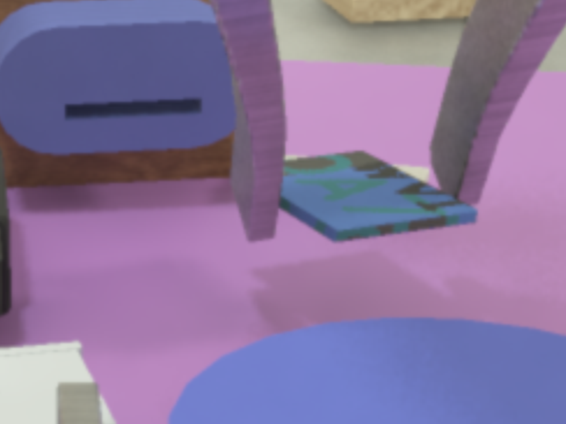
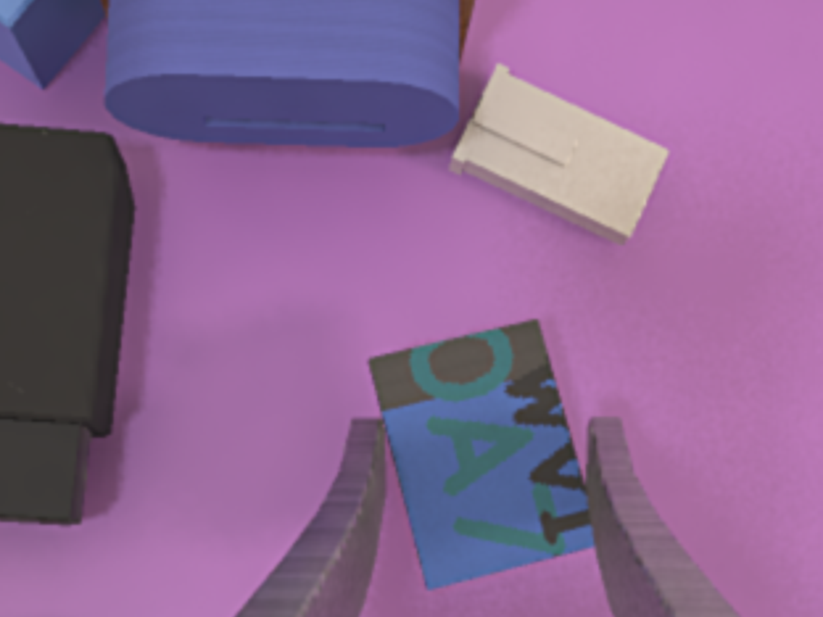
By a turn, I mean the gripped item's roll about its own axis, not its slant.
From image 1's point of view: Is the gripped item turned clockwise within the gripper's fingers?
yes
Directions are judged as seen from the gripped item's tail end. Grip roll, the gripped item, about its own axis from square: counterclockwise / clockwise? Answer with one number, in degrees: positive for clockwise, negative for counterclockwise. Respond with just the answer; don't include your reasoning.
+8
